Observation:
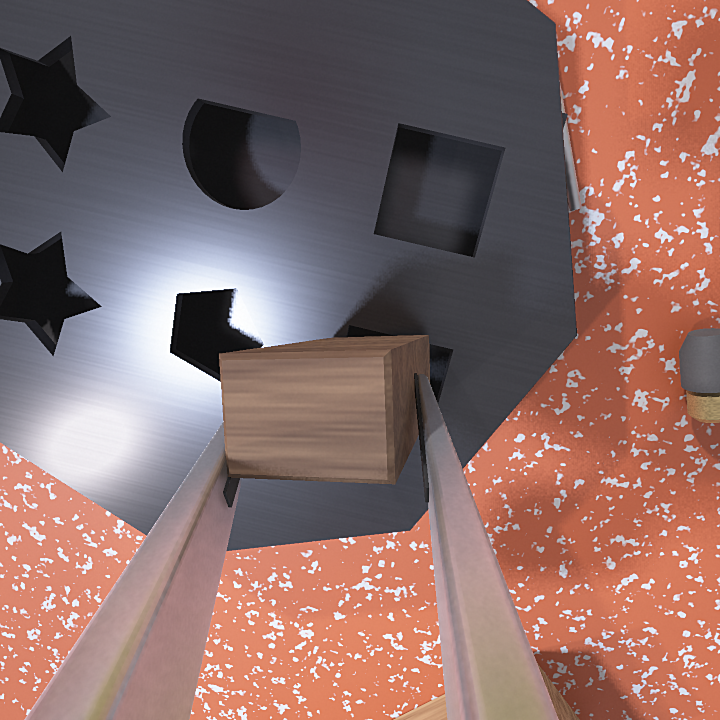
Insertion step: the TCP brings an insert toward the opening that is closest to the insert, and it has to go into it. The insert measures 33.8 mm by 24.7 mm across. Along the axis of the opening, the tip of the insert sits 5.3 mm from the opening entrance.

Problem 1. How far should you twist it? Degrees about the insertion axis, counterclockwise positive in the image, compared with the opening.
-16
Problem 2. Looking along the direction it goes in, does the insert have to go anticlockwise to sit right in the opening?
No
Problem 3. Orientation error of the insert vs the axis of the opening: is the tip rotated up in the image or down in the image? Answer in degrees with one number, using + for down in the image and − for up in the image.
8
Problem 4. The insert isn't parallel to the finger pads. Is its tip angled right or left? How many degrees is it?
10° right
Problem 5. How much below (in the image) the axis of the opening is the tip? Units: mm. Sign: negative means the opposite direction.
-2
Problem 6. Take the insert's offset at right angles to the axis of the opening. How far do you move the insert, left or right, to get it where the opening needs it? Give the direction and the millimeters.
4 mm right
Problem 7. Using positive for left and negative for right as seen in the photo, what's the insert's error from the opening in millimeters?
+4 mm
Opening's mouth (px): (391, 375)
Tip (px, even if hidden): (380, 372)
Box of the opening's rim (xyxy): [332, 324, 453, 423]
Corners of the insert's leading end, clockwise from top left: (334, 341), (425, 338), (427, 405), (336, 404)
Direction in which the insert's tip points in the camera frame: [0.23, -0.10, 0.97]
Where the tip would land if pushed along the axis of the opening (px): (380, 368)
